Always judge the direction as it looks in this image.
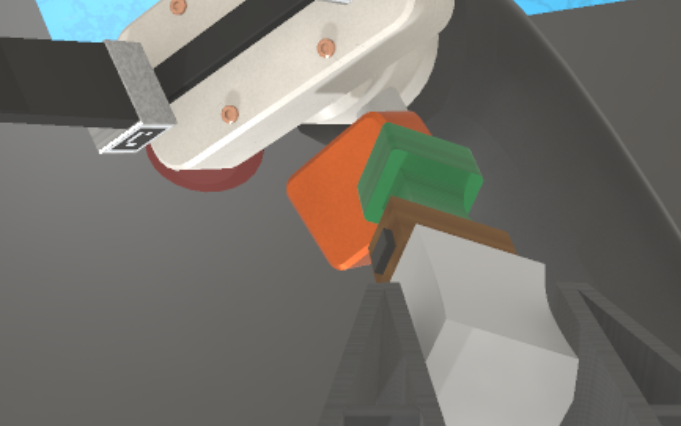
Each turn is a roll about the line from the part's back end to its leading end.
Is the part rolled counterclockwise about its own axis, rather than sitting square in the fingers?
no
